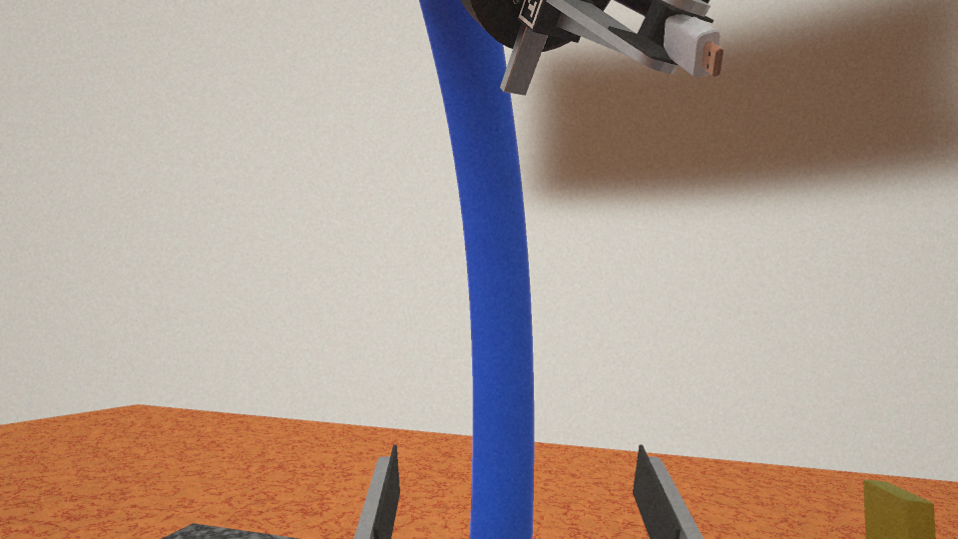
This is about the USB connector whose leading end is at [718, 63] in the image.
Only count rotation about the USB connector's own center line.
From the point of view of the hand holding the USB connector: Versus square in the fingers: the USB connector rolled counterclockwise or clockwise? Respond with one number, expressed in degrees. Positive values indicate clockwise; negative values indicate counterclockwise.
28
